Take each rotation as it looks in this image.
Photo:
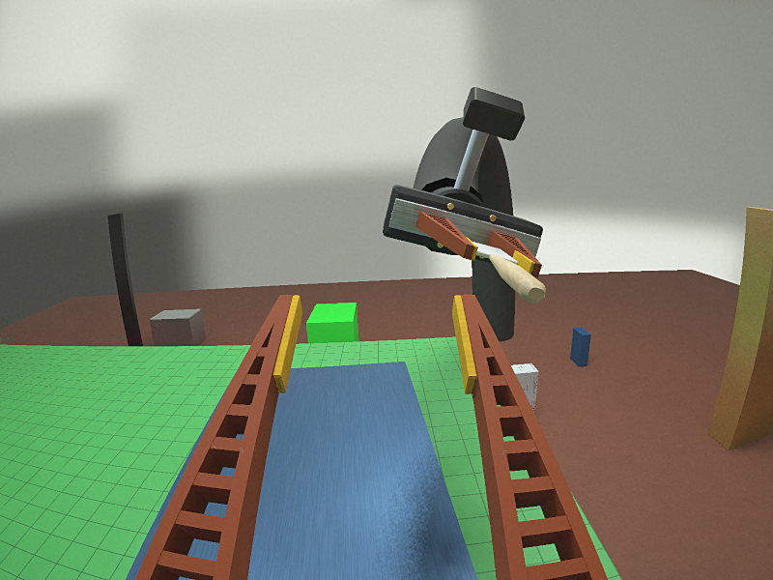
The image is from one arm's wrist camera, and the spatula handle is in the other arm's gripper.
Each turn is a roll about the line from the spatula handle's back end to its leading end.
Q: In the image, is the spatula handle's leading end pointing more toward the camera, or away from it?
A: Toward
